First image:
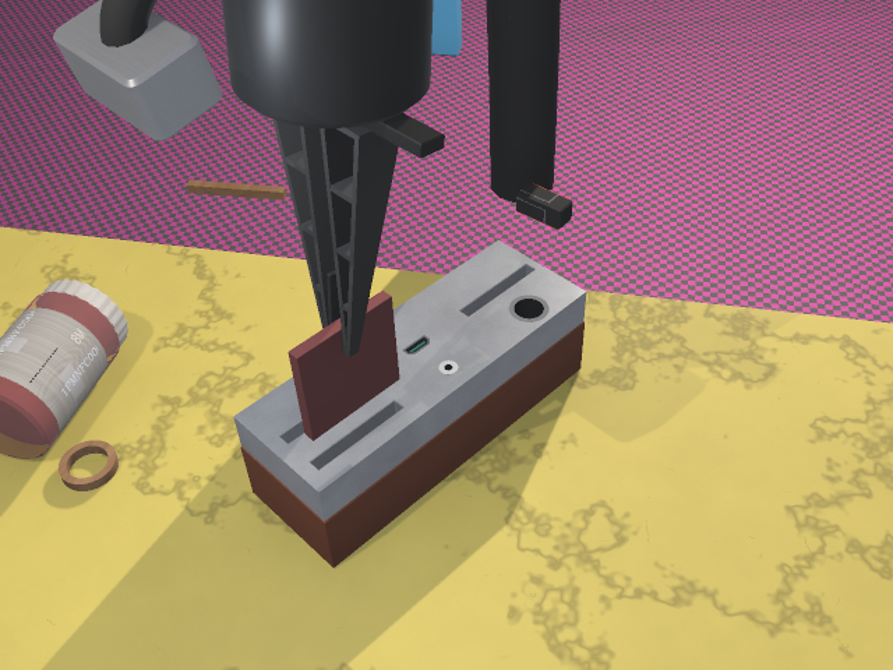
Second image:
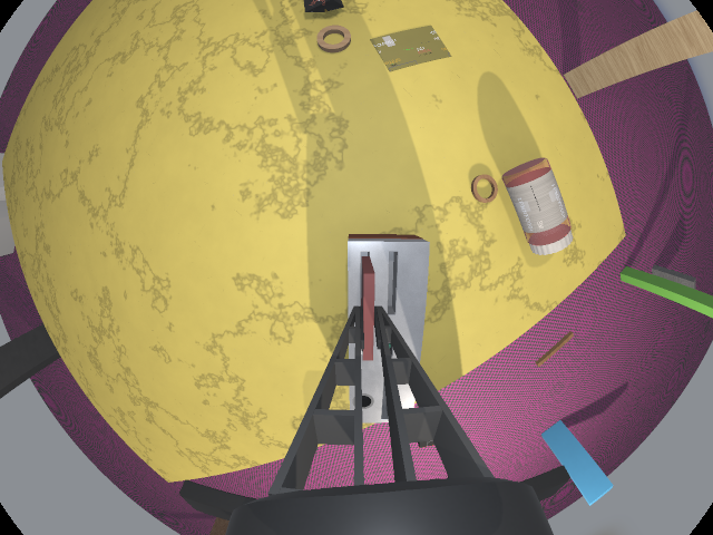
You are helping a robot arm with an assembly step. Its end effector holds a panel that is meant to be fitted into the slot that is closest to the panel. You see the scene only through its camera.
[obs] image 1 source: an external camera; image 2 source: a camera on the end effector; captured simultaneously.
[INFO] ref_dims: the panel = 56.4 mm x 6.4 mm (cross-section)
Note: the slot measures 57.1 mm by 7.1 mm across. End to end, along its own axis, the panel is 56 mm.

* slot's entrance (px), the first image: [357, 433]
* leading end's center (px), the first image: [353, 406]
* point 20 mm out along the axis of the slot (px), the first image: [353, 407]
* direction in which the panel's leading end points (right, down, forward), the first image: [0.03, 0.72, 0.69]
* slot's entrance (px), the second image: [364, 284]
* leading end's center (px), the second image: [365, 291]
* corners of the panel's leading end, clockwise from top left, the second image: [361, 256], [369, 256], [368, 324], [361, 324]
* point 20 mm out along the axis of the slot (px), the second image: [365, 291]
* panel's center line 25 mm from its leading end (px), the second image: [366, 302]
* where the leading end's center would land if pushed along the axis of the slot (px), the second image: [364, 284]
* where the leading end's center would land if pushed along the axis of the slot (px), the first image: [357, 434]
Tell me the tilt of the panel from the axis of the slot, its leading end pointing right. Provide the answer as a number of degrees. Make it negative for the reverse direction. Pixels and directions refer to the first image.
0.1
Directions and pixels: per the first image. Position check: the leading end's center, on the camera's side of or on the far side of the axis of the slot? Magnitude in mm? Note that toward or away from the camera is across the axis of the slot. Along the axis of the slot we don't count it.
0.3 mm to the camera's side
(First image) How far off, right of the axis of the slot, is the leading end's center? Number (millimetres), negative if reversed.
0.0
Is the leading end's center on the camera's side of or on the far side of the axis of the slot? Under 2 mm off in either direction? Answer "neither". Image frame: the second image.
neither
